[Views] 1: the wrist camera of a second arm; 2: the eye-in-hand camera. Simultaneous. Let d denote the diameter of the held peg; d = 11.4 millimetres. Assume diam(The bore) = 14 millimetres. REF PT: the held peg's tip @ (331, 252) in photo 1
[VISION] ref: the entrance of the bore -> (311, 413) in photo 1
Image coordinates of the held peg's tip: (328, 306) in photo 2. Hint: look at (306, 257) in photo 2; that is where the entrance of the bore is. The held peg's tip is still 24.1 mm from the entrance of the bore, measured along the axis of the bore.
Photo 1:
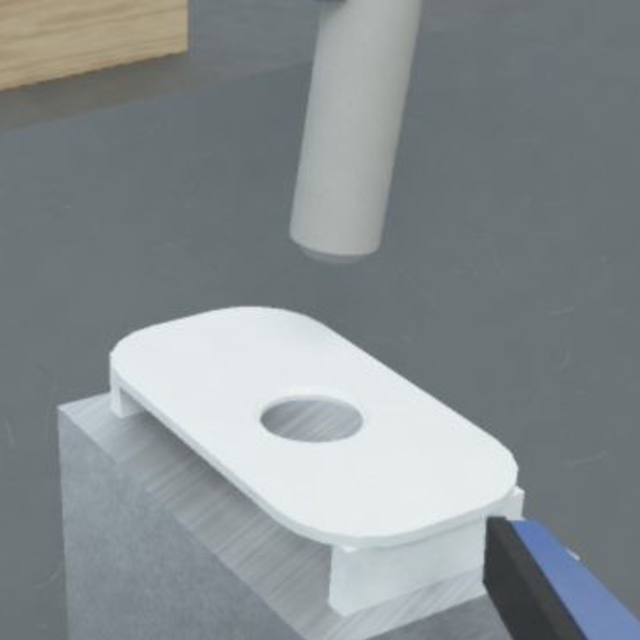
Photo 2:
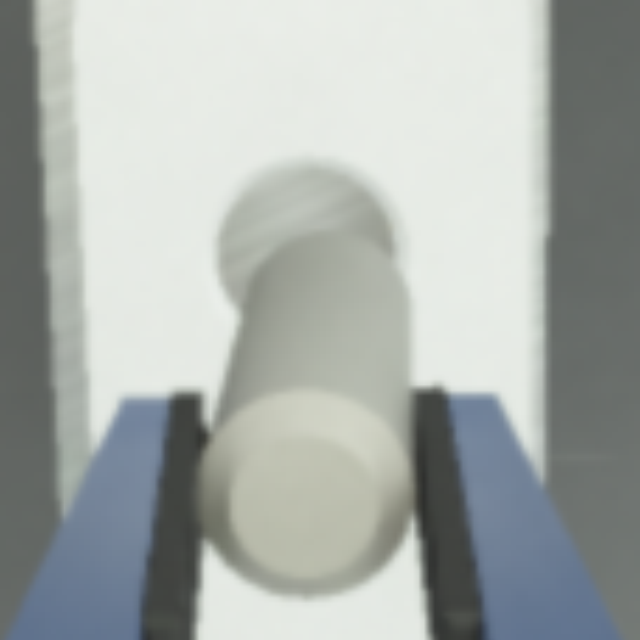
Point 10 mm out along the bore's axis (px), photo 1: (315, 346)
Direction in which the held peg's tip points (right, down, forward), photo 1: [-0.11, 0.86, 0.51]
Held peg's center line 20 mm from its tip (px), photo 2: (319, 383)
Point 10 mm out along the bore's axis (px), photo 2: (316, 288)
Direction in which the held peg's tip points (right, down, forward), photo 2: [0.02, -0.26, 0.96]
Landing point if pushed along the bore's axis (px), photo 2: (304, 230)
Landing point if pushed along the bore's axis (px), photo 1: (321, 419)

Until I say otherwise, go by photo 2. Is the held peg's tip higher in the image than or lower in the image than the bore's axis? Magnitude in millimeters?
2.2 mm higher

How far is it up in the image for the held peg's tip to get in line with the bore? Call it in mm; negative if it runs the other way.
-2.2

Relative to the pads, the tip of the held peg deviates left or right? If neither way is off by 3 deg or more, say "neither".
neither

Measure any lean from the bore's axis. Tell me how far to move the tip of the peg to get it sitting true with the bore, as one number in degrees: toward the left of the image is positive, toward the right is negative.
6°

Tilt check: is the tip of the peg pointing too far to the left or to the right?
right

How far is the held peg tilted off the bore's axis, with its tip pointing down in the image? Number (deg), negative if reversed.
1
